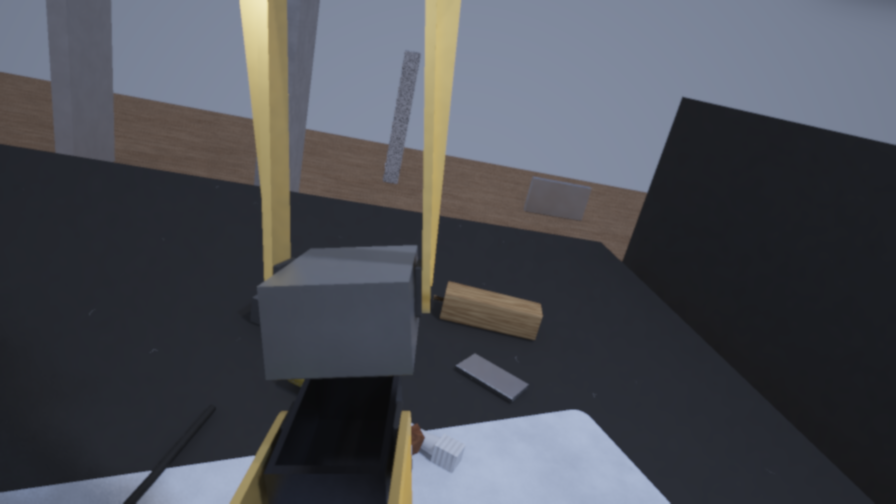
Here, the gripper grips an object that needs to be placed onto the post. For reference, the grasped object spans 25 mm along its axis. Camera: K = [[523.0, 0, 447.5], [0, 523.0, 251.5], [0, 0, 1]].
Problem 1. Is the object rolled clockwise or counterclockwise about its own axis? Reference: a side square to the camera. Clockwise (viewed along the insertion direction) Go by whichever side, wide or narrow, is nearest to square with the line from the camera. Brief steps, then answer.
Across its leading end, its midline runs from [295, 342] to [417, 338]
Square to the camera, that would run from [293, 346] to [416, 335]
So it's rolled about 10° clockwise
=> Clockwise
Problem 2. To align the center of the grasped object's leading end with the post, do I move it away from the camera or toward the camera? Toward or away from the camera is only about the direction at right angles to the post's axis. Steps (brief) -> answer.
Leading end at [356, 340], post at [342, 412]
Gap along the axis ≈ 22.2 mm
Pushed straight on, it lands at [360, 399]
Its miss has a component of 10.0 px away from the camera
Scale that way ≈ 1.94 px/mm
Offset = 10.0 / 1.94 = 5.2 mm
=> Toward
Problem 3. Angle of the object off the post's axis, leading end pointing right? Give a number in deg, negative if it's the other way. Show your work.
Leading end at [356, 340]
20 mm back along its center line: [352, 278]
If it were straight, that would be at [351, 282]
The difference has a component of 1.0 px right
At about 3.37 px/mm, that's 1.0 / 3.37 = 0.3 mm
Its back end leans asin(0.3 / 20) = 1° that way, so its leading end points left
=> -1
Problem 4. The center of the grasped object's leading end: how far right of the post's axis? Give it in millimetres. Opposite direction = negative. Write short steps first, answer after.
Leading end at [356, 340], post at [342, 412]
Gap along the axis ≈ 22.2 mm
Pushed straight on, it lands at [360, 399]
Its miss has a component of 19.3 px right
Scale that way ≈ 3.17 px/mm
Offset = 19.3 / 3.17 = 6.1 mm
=> +6.1
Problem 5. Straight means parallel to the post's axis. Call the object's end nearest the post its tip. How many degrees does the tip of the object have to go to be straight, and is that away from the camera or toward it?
11°, away from the camera
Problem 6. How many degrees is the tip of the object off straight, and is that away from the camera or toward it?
11°, toward the camera
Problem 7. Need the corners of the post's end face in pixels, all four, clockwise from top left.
[310, 366], [400, 366], [385, 473], [263, 473]
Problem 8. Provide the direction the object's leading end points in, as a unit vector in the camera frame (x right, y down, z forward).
[0.03, 0.98, 0.18]
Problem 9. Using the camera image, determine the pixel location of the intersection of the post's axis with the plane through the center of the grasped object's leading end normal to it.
[336, 351]
